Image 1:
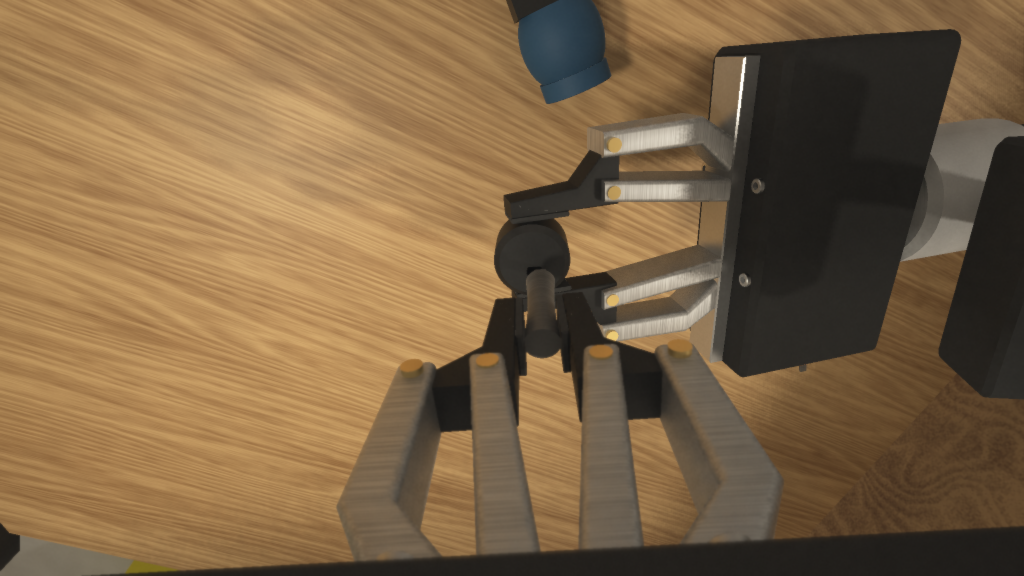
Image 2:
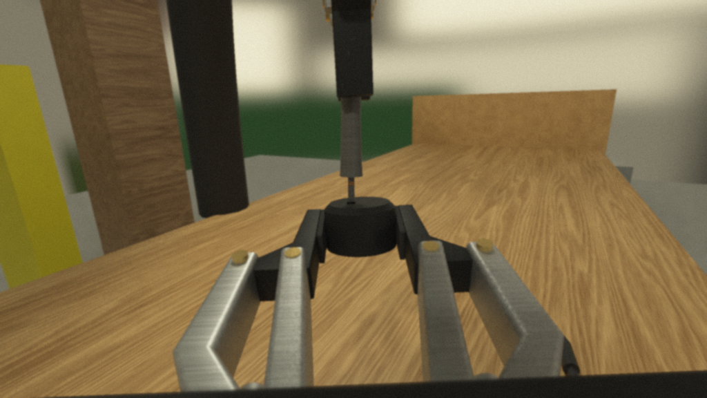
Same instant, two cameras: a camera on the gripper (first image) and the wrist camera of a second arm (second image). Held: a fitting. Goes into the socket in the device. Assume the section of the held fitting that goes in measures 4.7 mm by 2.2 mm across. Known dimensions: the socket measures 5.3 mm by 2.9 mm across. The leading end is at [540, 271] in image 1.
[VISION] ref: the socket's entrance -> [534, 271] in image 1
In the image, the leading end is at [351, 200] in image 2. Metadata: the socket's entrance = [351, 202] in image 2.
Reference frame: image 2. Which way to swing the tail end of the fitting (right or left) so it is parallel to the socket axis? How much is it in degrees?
Left, 3°
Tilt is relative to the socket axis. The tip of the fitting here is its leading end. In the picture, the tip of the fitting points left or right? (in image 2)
left
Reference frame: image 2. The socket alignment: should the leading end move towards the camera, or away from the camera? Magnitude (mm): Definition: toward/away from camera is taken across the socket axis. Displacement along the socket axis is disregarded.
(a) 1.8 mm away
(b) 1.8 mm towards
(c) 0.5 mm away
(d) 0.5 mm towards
a
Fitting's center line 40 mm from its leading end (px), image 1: [541, 328]
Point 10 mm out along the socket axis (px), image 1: [534, 284]
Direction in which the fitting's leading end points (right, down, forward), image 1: [0.04, -0.39, 0.92]
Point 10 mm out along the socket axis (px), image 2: [349, 174]
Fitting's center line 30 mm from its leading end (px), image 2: [350, 111]
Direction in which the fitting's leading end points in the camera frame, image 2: [0.00, 0.98, 0.17]
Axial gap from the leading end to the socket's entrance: 1.2 mm
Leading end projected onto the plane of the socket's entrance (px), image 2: [351, 203]
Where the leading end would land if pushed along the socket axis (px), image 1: [540, 270]
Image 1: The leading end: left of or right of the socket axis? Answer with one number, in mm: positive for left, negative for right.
-1.8
